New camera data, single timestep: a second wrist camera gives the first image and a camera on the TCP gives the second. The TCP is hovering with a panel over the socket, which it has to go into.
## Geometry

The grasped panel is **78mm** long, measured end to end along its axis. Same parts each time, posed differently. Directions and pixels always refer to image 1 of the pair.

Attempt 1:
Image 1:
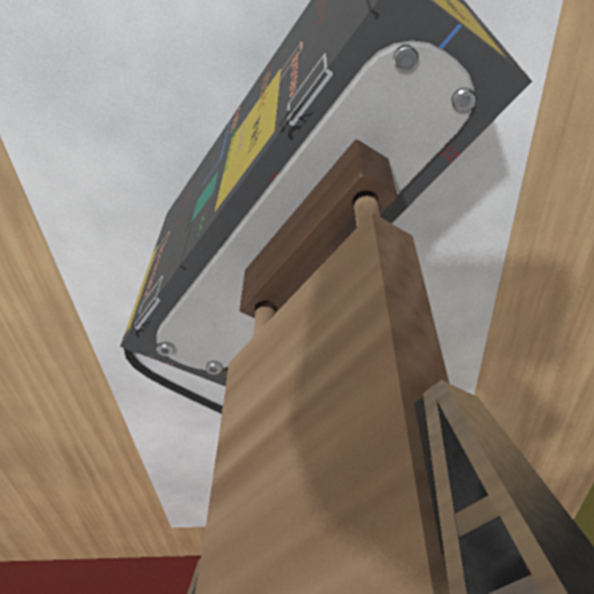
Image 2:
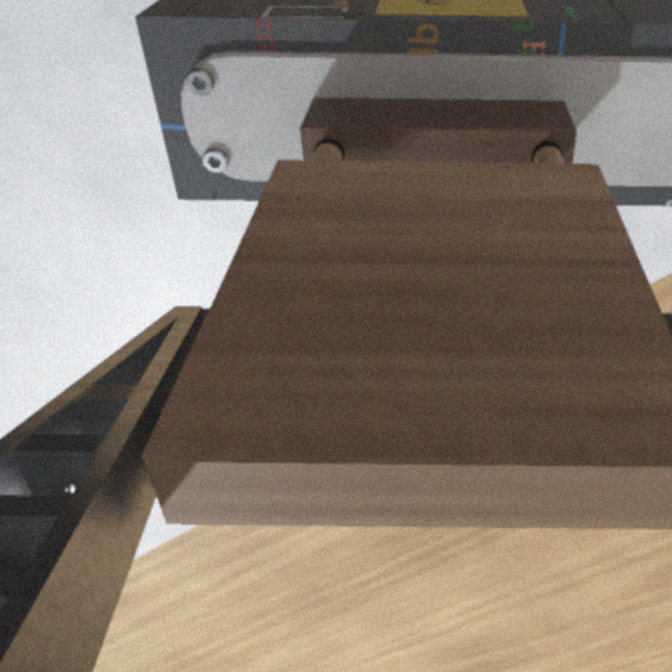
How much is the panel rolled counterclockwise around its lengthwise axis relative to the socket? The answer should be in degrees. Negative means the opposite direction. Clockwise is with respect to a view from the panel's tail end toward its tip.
0

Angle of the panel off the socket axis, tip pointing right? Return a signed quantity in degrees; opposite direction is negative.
0
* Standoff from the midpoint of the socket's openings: 1.1 mm

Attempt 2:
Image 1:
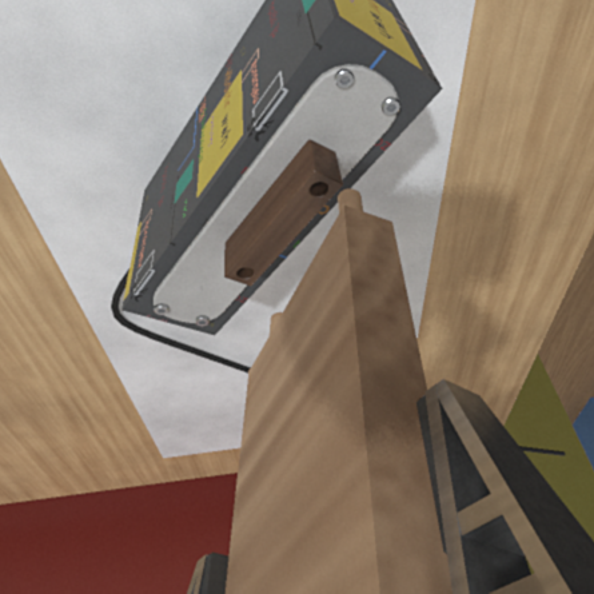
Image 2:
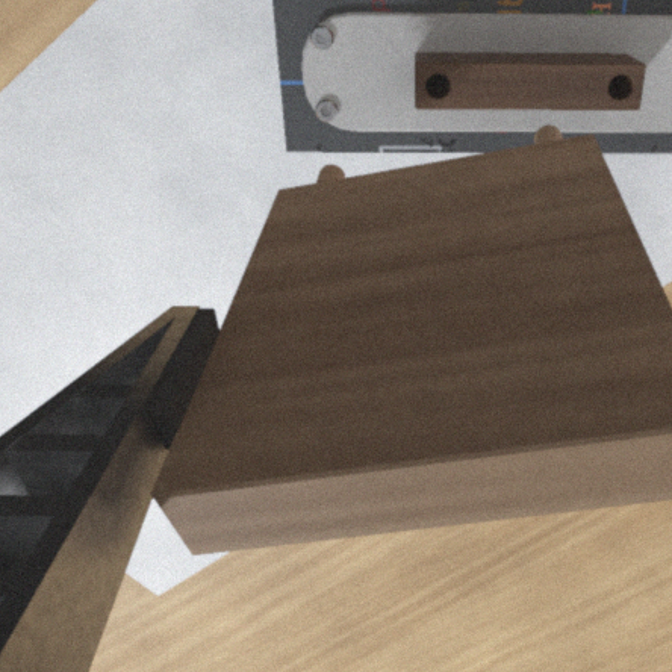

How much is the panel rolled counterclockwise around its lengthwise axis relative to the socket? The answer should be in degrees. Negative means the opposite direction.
12

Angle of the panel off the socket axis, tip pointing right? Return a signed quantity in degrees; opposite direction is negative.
6
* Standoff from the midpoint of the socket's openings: 30.8 mm

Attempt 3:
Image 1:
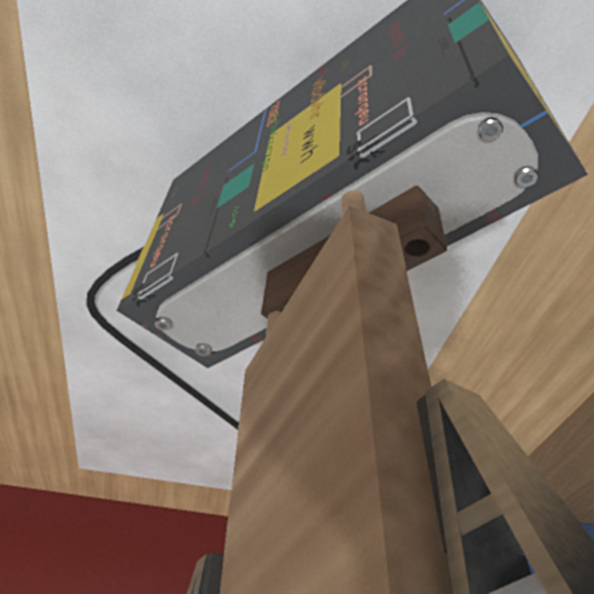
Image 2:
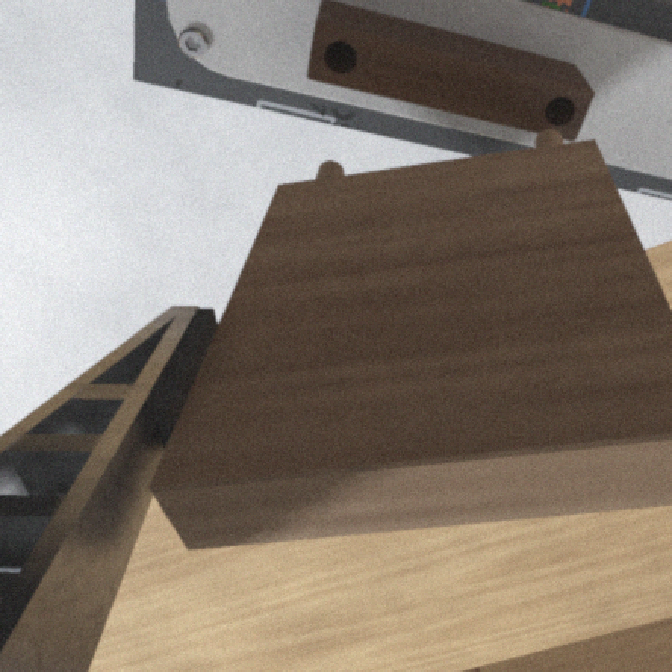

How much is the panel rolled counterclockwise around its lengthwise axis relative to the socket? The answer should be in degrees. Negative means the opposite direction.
24

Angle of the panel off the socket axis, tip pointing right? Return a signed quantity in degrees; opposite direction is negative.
-4
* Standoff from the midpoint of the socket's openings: 2.0 mm

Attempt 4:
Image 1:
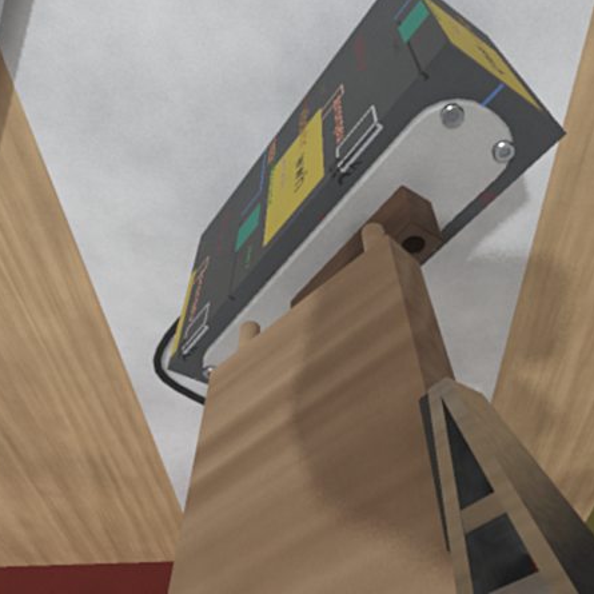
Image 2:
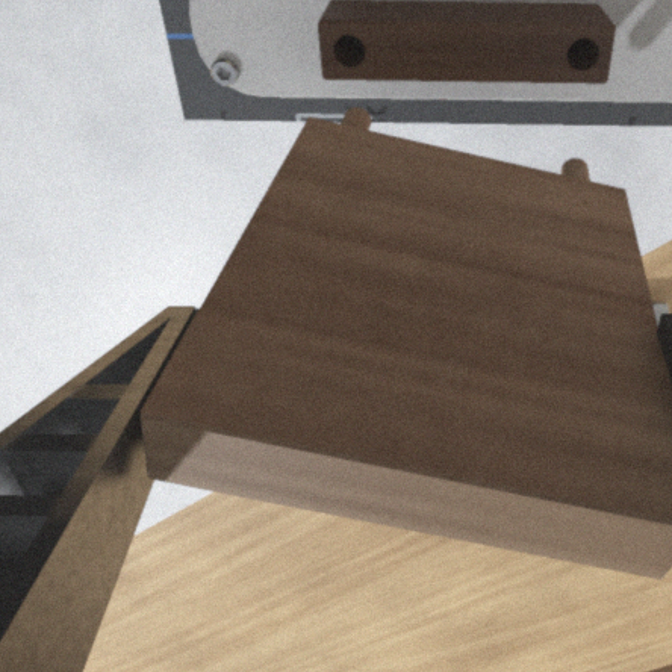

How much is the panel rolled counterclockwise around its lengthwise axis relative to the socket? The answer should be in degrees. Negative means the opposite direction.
-11

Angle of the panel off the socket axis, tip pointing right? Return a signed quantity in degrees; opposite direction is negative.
-1
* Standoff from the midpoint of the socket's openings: 3.0 mm

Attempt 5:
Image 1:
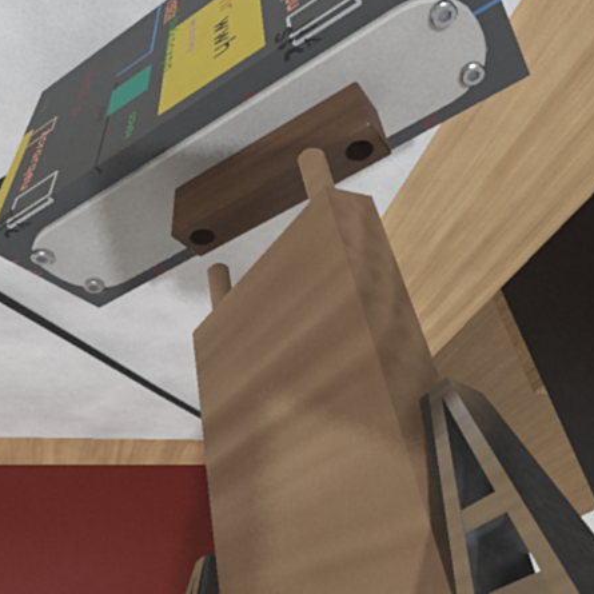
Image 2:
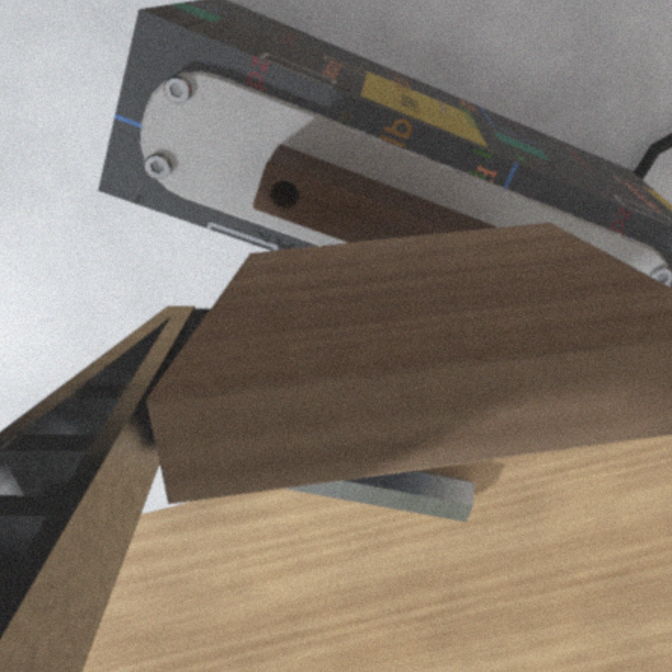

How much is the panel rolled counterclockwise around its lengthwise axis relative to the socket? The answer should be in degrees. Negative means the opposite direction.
26

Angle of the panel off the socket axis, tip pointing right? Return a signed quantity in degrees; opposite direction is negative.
-6
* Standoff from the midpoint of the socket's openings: 4.3 mm
